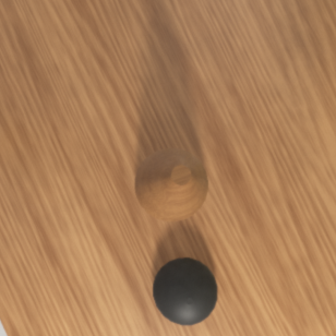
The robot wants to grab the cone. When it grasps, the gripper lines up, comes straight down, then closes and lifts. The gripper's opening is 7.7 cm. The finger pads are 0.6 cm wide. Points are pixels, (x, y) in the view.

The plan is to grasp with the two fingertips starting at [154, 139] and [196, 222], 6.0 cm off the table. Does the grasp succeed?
Yes.
